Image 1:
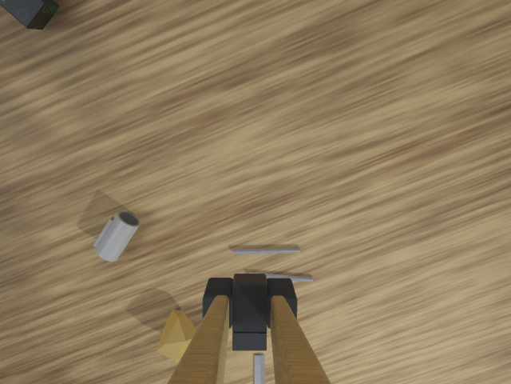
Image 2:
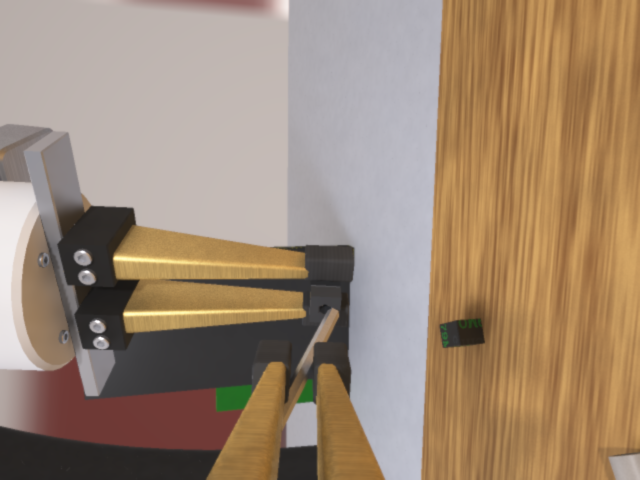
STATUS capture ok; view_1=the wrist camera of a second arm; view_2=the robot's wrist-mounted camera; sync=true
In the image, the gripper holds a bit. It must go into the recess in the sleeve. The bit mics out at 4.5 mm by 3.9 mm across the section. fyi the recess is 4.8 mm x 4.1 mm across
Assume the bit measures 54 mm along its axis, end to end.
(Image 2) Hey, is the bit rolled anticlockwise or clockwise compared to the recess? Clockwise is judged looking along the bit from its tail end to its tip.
Anticlockwise

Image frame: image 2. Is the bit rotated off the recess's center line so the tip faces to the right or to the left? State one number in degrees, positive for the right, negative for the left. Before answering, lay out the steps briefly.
Tip at [333, 312]
30 mm back along its center line: [304, 369]
If it were straight, that would be at [336, 375]
The difference has a component of 31.7 px to the left
At about 3.33 px/mm, that's 31.7 / 3.33 = 9.5 mm
Its tail end leans asin(9.5 / 30) = 18° that way, so its tip points to the right
Final answer: 18

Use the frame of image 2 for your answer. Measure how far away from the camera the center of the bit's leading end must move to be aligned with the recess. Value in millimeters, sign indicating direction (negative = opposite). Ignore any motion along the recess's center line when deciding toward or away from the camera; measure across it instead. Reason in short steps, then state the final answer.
Image 2: tip at [333, 312], recess at [325, 310]
Image 1: tip at [258, 353], recess at [249, 342]
Let g be the gap along the axis, d the offset away from image 2's camera, and s the offset to the right in image 2
s ≈ 3.0 mm
In image 2 it looks 1.0 mm out along the axis: 0.61 g + 0.79 d - 0.01 s = 1.0
In image 1 it looks 3.7 mm out along the axis: 0.88 g - 0.04 d - 0.47 s = 3.7
Solving: g = 5.7 mm, d = -3.1 mm
Final answer: 3.1

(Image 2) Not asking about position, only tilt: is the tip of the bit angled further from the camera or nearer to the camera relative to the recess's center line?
Further

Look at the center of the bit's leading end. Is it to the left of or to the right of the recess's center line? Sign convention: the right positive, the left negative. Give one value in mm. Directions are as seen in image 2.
3.0
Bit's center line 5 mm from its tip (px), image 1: [258, 367]
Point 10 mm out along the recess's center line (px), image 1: [249, 368]
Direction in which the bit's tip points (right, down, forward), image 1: [-0.01, -0.98, 0.19]
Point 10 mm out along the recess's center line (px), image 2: [325, 327]
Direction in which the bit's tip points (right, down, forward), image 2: [0.33, -0.45, 0.83]
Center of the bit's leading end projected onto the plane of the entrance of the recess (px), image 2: [333, 303]
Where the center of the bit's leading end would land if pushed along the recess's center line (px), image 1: [258, 338]

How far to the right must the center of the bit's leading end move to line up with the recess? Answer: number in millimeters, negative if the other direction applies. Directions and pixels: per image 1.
-3.3

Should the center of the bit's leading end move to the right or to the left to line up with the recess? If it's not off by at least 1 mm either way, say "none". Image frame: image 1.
Left
